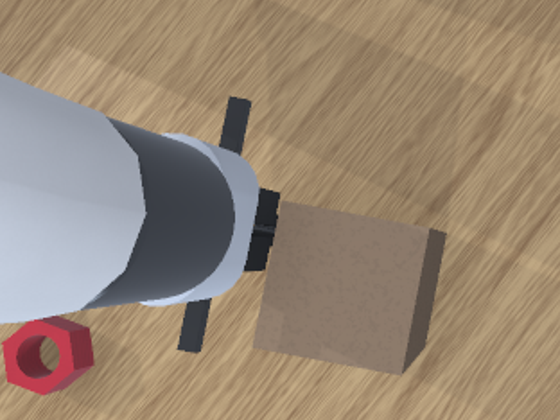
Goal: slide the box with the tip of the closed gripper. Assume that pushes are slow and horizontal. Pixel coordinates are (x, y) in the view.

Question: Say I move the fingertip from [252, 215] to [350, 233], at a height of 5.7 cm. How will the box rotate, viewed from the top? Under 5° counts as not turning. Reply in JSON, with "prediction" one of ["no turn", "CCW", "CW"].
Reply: {"prediction": "CW"}
